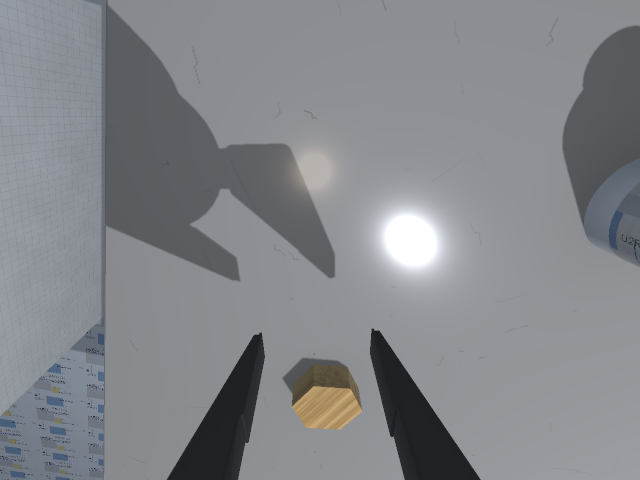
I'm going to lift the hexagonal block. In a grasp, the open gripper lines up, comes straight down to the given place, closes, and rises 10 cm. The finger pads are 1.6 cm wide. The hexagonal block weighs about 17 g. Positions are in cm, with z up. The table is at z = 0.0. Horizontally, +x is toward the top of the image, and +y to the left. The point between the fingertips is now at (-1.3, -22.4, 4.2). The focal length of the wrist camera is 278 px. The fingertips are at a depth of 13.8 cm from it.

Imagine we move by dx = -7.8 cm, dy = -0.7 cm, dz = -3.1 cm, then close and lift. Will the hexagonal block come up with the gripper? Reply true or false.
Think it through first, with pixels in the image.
Open fingertips: (289, 395) and (363, 392)
Their height above the table: 1.1 cm
Way in: clear.
The fingers overlap it by 0.7 cm from their tips.
Width at the pads: 4.7 cm
Once gripped, the pads press on it about 10° from head-on.
Weight: about 17 g
Center of mass: (326, 397), 0.6 cm horizontally from the middle of where it's gripped
The pads can hold that.
Answer: true

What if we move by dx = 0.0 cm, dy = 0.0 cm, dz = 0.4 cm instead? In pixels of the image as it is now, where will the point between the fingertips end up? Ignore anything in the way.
(317, 349)

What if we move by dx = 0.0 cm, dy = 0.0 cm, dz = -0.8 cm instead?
(316, 331)

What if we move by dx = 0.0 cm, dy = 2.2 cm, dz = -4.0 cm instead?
(280, 295)

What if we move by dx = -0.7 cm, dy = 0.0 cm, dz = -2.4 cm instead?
(316, 320)
